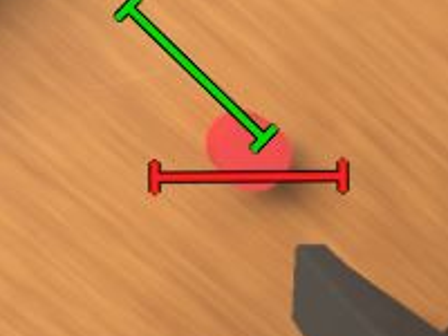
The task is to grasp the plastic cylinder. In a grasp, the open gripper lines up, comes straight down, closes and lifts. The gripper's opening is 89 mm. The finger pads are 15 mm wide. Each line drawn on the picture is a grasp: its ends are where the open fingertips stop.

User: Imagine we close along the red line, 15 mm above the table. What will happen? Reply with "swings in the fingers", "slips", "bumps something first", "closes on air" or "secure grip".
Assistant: secure grip
